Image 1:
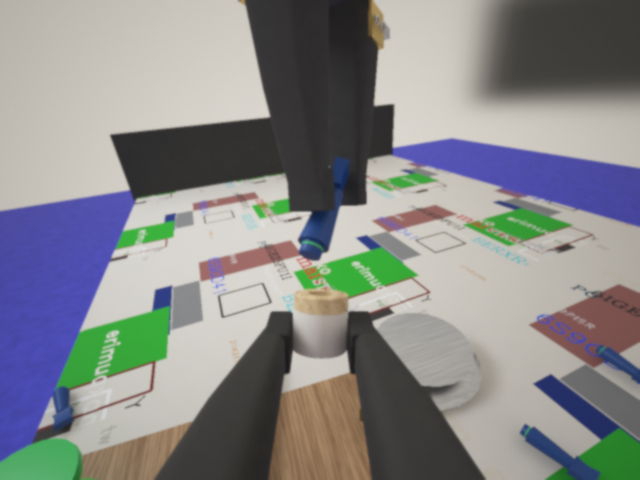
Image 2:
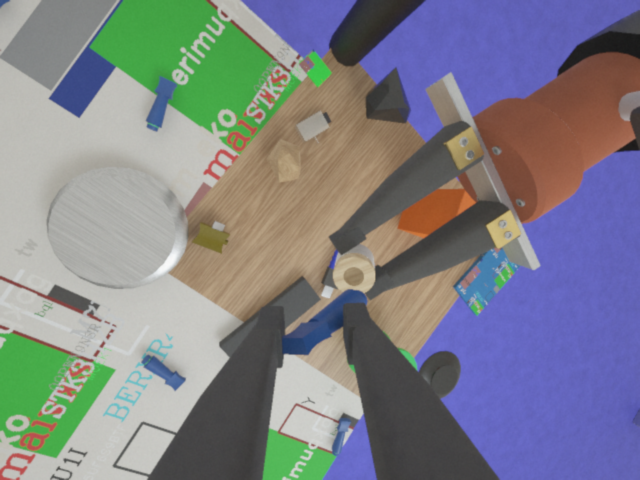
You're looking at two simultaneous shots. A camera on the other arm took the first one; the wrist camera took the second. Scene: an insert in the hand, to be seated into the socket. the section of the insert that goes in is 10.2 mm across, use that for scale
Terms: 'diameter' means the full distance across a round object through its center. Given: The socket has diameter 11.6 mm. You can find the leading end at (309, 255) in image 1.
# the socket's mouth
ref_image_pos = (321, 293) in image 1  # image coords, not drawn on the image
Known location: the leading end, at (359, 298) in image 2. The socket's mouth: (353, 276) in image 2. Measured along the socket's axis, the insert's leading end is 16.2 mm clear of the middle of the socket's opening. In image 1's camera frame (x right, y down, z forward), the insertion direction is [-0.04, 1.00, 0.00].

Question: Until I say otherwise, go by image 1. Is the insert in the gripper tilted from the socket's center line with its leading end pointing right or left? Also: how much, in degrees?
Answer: 17° left
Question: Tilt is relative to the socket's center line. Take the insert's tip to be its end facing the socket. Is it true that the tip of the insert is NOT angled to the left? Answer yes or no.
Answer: no
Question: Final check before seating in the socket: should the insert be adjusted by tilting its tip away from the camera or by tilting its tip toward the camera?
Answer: It should be adjusted by tilting its tip 26° away from the camera.
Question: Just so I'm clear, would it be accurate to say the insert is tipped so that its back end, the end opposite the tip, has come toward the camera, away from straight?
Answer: No
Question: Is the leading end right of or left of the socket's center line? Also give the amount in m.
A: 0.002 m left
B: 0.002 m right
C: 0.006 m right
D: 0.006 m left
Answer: D
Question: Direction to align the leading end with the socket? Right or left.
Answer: Right
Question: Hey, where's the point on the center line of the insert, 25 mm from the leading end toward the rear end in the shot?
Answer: (326, 209)
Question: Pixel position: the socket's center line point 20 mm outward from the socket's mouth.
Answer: (323, 247)
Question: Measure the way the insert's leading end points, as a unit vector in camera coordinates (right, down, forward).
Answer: [-0.32, 0.85, -0.41]
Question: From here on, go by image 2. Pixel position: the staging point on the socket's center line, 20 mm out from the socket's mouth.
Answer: (352, 293)
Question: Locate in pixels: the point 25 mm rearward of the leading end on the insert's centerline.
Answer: (330, 319)
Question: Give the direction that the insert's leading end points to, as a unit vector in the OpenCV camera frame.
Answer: [0.62, -0.23, 0.75]
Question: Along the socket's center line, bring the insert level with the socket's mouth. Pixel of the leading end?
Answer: (359, 284)
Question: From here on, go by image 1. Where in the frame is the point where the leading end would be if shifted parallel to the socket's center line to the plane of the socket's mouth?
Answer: (307, 293)
